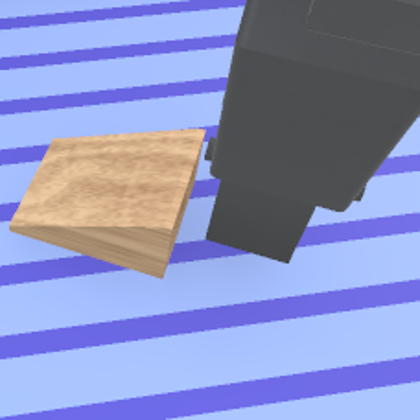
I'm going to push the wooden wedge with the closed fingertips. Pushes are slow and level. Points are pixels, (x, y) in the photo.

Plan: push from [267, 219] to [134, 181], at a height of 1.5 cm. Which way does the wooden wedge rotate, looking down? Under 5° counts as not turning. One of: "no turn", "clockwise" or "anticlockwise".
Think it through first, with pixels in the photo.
In the photo, it goes mostly left.
The center of mass is at [124, 195]. Projected to the push's height, it's at [126, 179].
The push's line passes through the center of mass.
Pushing left, through the center of mass, slides it with almost no turn.
Answer: no turn
